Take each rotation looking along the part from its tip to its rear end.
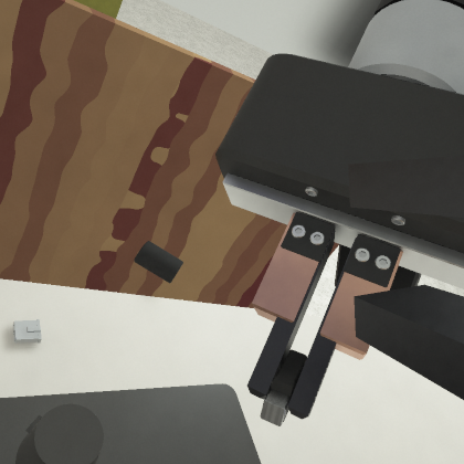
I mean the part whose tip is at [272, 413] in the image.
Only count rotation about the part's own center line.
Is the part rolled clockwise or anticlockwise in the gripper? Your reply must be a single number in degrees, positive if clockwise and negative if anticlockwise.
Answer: -4
